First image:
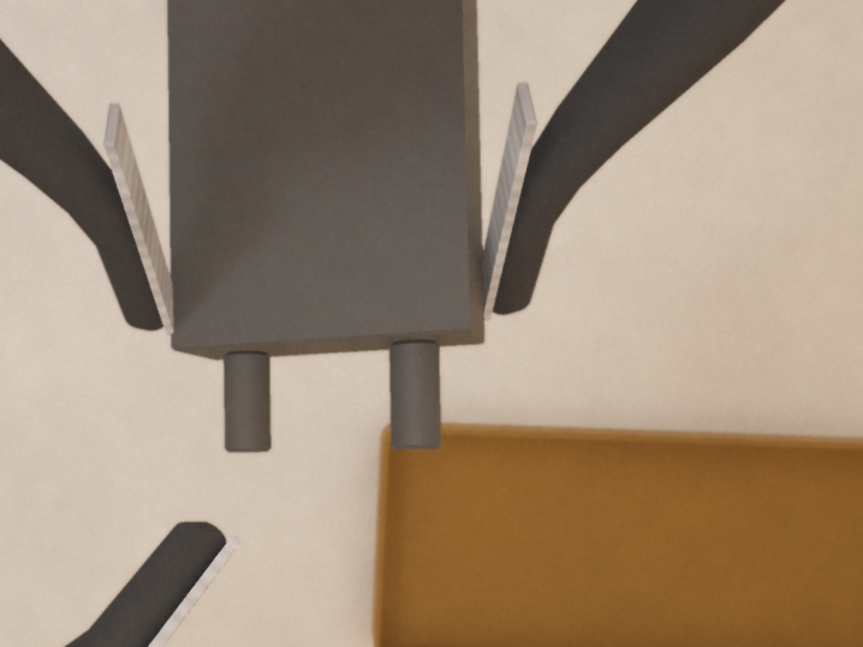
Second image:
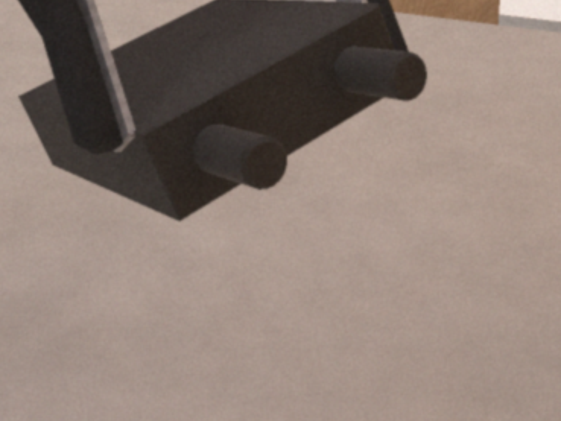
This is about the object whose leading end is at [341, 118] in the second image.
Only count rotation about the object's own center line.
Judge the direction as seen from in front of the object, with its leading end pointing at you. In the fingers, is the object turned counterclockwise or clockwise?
counterclockwise
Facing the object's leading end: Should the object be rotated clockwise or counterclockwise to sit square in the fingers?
clockwise
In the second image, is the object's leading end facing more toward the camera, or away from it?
toward
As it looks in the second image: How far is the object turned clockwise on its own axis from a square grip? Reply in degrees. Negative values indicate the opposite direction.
-18
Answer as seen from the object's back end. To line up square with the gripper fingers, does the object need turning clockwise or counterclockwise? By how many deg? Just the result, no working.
counterclockwise, 18 degrees
